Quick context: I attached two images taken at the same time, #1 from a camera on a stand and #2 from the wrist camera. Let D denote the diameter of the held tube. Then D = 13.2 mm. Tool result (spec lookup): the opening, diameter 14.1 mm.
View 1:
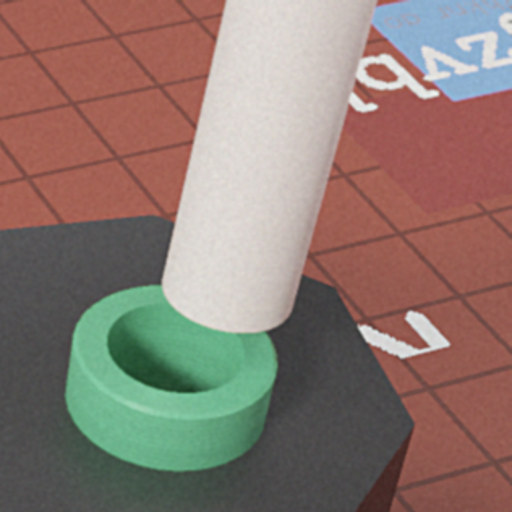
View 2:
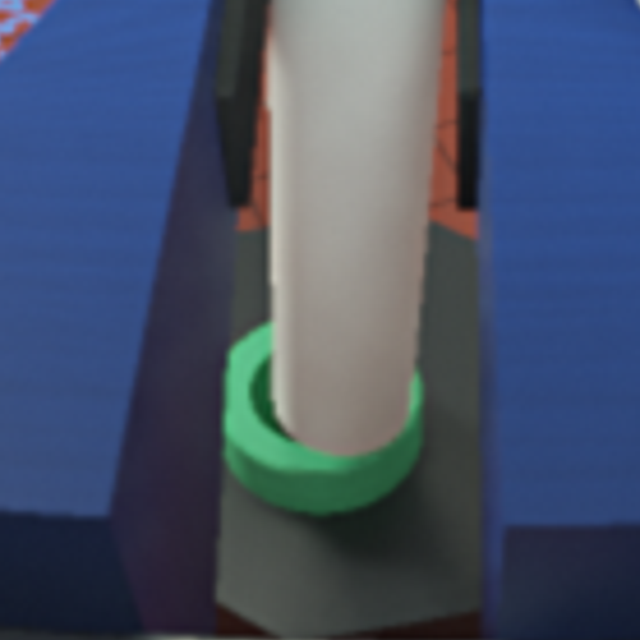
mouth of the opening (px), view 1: (175, 347)
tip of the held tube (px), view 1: (227, 293)
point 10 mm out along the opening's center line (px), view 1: (189, 271)
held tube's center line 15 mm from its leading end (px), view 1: (258, 168)
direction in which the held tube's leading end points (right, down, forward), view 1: [-0.09, 0.78, 0.62]
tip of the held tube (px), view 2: (343, 398)
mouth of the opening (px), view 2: (318, 389)
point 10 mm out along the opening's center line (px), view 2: (313, 329)
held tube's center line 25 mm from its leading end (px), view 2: (348, 243)
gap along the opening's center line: 5.1 mm
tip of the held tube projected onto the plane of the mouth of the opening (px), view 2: (345, 428)
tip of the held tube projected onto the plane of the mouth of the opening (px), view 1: (219, 331)
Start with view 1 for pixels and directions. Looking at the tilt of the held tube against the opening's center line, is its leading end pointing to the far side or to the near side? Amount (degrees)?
4 deg to the near side
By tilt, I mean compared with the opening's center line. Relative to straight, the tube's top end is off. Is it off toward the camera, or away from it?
away
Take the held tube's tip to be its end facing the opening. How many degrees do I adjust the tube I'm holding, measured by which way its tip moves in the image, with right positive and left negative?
2°
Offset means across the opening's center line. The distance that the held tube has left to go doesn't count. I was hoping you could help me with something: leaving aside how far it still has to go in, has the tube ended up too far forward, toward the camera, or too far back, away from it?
back
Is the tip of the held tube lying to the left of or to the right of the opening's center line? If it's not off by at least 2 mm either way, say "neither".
right
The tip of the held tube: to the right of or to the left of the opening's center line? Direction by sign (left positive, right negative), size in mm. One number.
-4.1
